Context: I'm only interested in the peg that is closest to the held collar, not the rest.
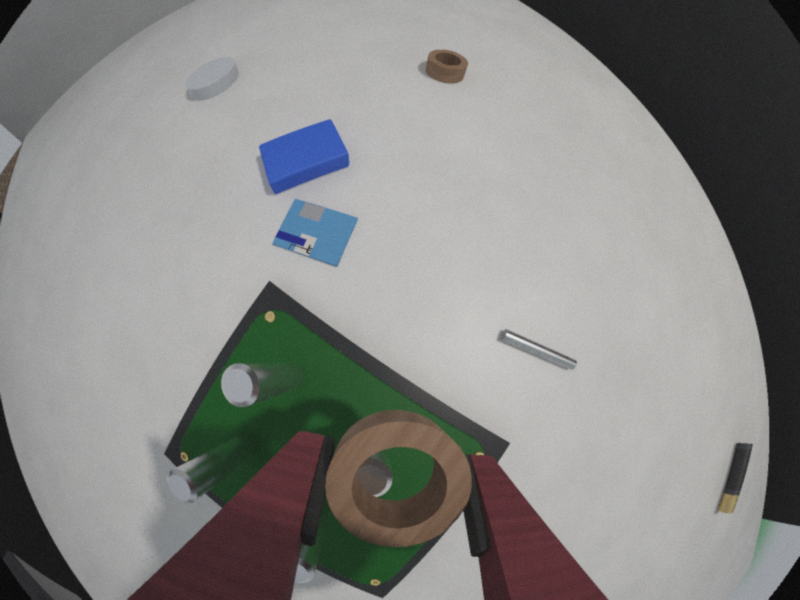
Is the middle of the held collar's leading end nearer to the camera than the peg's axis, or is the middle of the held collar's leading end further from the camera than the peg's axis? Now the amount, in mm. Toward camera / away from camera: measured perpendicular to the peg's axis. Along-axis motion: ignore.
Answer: 3.0 mm nearer
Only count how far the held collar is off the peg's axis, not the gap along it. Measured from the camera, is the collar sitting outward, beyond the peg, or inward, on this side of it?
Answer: Inward
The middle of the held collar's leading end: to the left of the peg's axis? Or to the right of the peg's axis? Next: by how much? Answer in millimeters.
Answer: 5.8 mm right
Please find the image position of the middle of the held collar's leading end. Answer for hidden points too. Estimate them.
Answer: [394, 467]
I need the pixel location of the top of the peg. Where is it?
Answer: [369, 480]
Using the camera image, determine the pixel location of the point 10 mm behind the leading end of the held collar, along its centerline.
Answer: [398, 484]
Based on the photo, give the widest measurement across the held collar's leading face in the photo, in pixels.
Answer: 120
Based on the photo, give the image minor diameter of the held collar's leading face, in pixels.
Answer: 107
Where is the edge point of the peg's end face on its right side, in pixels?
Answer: [387, 479]
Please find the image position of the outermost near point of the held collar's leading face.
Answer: [389, 410]
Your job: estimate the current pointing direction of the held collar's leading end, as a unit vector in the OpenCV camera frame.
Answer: [-0.09, 0.20, 0.97]
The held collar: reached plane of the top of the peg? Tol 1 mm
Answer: yes
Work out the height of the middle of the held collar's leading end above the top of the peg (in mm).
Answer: 0.1
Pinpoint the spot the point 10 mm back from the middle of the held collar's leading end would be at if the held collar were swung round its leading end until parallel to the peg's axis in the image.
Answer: [398, 484]
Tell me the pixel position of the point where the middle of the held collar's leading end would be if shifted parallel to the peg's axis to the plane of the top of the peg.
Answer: [394, 466]
